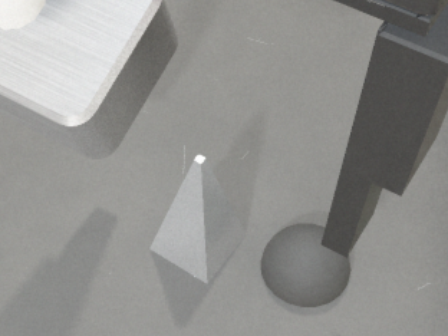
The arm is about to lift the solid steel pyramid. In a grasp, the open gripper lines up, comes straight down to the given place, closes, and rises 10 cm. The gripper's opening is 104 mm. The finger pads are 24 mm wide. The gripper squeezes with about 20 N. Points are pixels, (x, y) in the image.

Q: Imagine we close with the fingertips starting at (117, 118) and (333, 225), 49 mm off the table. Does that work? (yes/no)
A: yes
